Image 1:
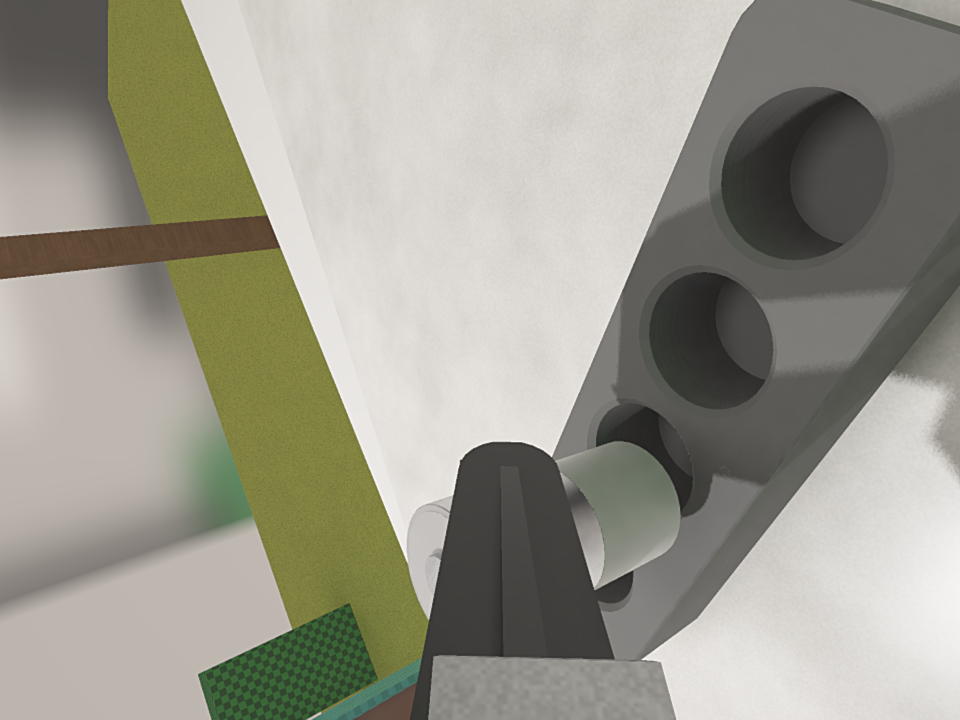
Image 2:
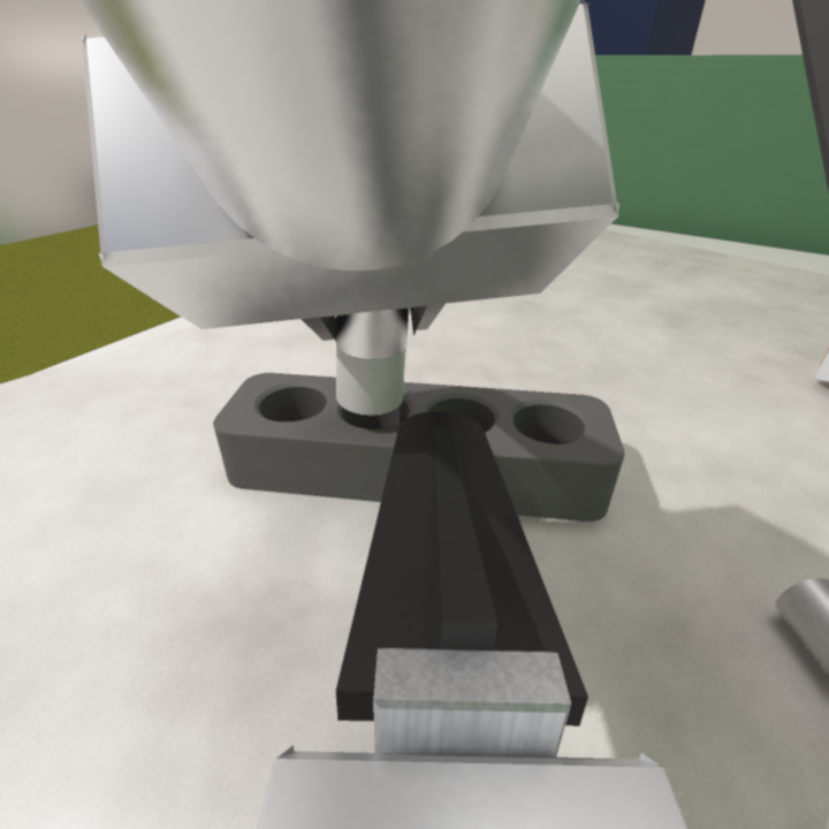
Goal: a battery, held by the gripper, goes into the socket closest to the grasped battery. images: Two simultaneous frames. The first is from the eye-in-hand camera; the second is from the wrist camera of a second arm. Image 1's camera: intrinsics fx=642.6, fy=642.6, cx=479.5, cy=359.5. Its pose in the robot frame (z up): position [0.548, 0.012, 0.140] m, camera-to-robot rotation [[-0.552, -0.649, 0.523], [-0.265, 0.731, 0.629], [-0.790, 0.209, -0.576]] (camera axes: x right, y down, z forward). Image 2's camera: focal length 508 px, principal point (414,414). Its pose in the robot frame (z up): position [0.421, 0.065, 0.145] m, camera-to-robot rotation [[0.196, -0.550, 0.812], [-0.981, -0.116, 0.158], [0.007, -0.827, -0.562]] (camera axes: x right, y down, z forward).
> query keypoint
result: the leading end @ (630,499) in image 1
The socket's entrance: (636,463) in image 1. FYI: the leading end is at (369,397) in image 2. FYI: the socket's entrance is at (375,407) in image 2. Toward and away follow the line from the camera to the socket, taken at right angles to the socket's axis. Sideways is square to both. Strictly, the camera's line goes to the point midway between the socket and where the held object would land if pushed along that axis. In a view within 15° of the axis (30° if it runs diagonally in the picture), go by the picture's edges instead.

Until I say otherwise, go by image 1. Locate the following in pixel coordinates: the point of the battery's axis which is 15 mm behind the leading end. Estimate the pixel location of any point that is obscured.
(583,519)

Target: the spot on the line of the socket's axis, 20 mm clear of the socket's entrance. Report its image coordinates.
(576,491)

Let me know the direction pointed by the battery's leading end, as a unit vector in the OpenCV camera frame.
[0.78, -0.14, 0.60]

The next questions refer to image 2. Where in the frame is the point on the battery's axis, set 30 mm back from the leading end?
(372,326)

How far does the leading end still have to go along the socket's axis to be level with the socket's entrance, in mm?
9.1 mm

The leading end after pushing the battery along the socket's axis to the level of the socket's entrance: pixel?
(370,416)

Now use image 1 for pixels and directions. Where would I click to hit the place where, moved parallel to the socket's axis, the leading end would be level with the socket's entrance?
(656,485)

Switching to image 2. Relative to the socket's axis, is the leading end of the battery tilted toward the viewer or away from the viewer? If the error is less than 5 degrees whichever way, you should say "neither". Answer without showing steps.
neither

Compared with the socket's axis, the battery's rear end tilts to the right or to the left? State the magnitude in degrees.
right, 4.1 degrees

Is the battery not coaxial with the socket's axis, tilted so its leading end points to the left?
yes

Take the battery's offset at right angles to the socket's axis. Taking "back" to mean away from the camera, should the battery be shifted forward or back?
back

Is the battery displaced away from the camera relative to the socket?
No

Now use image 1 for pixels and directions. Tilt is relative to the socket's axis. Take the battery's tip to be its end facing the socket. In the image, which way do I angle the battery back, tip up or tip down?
Tip up

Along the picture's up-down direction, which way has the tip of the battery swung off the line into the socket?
Downward

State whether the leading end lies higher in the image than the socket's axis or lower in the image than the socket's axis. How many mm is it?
lower, 6.4 mm

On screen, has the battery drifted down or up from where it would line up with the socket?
Down
